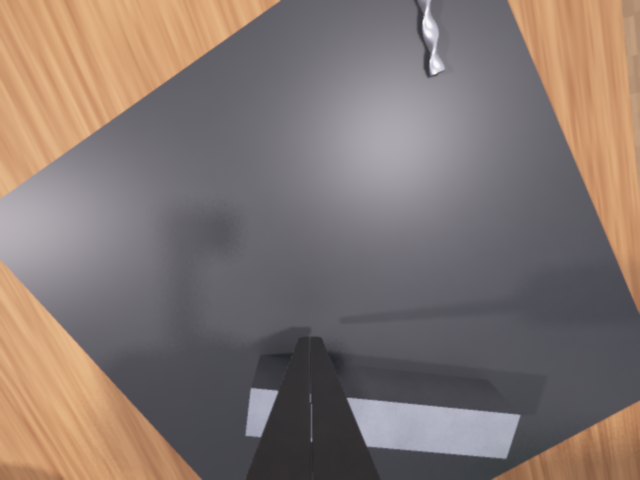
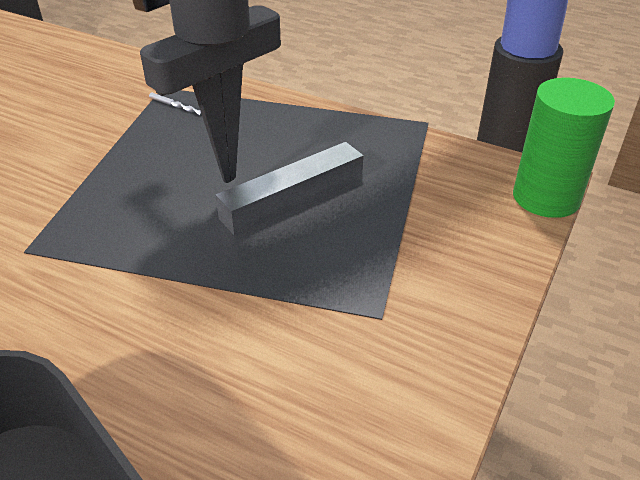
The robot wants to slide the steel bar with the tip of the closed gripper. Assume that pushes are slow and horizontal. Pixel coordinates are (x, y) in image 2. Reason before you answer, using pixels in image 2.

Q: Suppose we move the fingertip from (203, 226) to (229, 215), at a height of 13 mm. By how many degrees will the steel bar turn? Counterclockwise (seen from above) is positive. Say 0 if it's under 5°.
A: Center of mass: (292, 186)
The line of the push goes through the center of mass.
That leaves almost no lever to turn it.
Answer: 0
